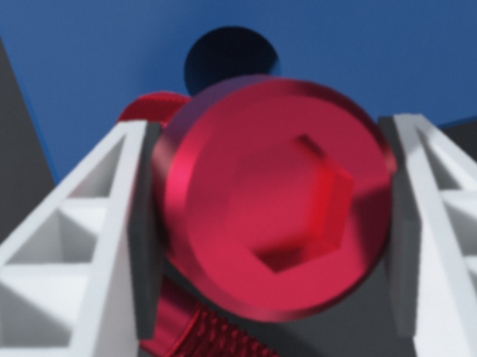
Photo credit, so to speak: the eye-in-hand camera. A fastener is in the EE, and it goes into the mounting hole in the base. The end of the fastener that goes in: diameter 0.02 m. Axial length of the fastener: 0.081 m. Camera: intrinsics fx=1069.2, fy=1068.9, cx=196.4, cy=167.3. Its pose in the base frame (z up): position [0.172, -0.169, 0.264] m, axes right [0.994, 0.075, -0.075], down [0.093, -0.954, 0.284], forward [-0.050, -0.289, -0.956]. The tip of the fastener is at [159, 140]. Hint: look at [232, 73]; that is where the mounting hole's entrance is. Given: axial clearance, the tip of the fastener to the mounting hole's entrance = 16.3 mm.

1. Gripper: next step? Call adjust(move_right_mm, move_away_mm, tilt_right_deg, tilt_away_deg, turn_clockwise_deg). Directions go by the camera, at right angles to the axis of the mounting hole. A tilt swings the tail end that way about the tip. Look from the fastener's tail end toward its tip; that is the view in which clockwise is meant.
adjust(12.5, -10.9, -14, 17, 0)
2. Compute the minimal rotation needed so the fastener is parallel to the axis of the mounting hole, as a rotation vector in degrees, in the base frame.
[15, -15, -2]
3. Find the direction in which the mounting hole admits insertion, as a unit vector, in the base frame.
[-0.03, 0.09, -1.00]
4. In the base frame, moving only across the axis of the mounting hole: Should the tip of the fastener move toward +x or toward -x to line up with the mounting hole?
+x
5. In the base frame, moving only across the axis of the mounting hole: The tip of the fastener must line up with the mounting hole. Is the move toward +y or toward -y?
+y
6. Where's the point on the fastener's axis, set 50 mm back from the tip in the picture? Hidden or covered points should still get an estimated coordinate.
[225, 172]
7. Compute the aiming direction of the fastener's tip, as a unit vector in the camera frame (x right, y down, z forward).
[-0.23, -0.12, 0.96]
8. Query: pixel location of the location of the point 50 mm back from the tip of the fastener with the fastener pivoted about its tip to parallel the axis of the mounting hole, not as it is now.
[133, 253]
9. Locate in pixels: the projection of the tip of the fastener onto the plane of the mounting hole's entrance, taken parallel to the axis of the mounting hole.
[165, 113]
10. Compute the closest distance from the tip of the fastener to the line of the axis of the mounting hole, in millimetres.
16.6 mm
